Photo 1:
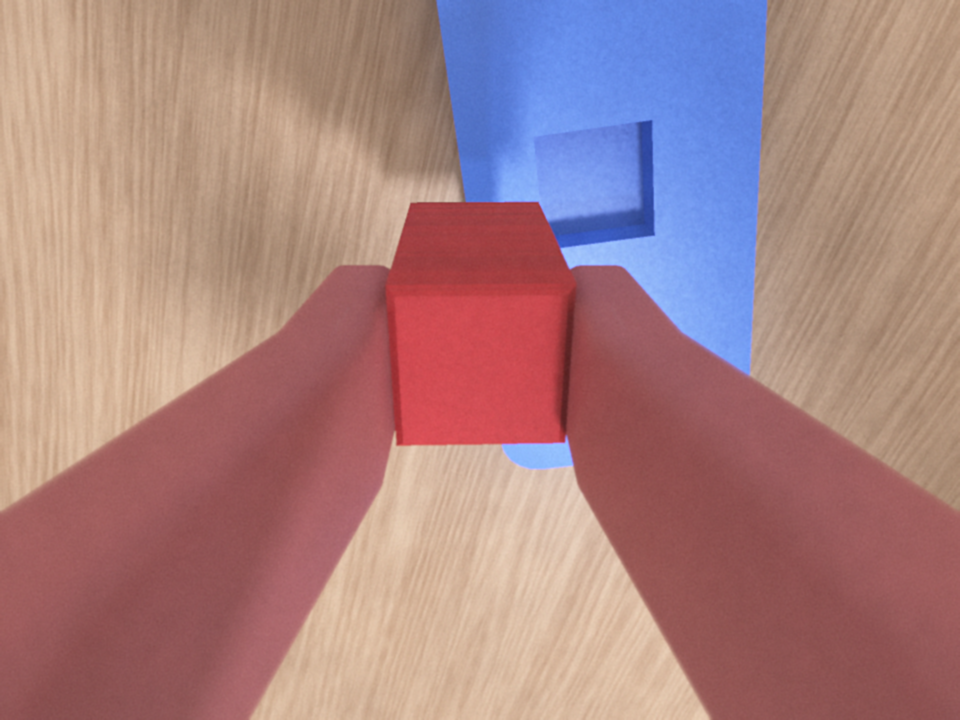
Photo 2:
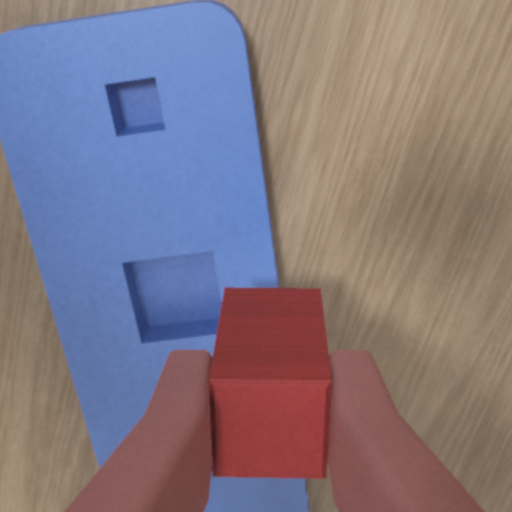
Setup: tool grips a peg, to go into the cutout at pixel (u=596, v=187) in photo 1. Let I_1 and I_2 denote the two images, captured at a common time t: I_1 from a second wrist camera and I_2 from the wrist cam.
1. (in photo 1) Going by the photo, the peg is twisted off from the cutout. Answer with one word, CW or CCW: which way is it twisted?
CW

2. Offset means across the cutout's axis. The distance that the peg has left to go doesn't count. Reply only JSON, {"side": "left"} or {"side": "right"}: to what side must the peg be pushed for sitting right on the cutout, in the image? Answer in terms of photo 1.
{"side": "right"}

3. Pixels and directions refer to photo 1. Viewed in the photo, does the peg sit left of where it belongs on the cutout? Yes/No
Yes

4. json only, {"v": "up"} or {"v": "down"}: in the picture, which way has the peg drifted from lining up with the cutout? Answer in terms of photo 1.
{"v": "down"}

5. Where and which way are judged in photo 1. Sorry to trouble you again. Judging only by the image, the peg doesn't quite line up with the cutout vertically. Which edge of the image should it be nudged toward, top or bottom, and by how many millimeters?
Top, 7.1 mm
